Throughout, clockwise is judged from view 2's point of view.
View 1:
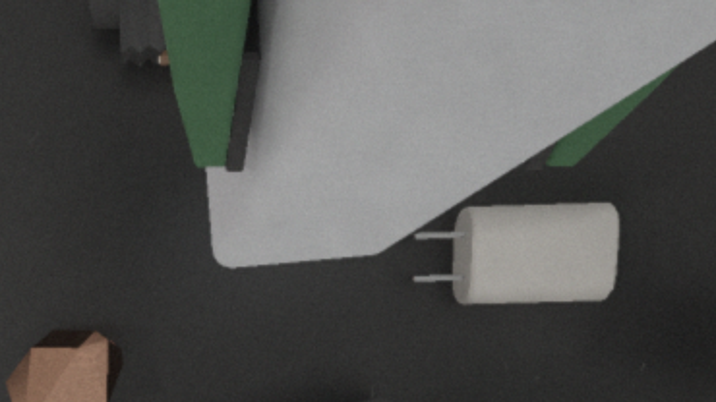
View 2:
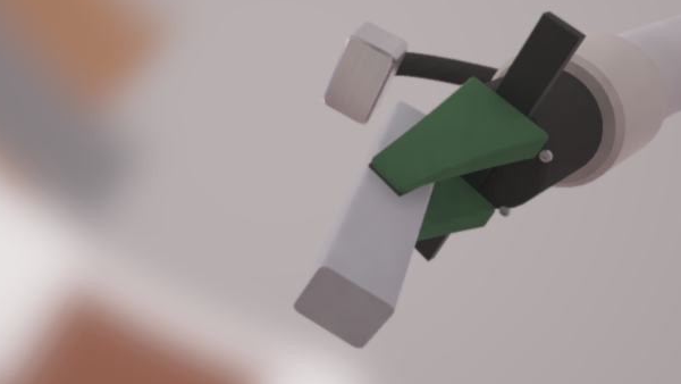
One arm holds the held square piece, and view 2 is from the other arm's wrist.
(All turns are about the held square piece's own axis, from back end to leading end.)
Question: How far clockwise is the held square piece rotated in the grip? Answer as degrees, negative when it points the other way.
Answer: +5
